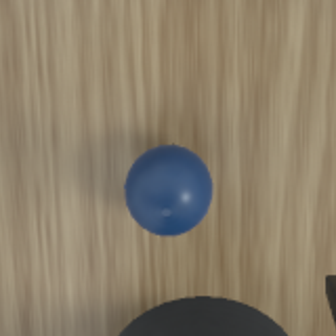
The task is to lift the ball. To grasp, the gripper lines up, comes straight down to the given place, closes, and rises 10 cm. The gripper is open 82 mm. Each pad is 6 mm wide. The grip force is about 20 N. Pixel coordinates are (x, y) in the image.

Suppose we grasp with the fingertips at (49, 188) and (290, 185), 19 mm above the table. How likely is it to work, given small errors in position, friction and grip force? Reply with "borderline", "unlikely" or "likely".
borderline
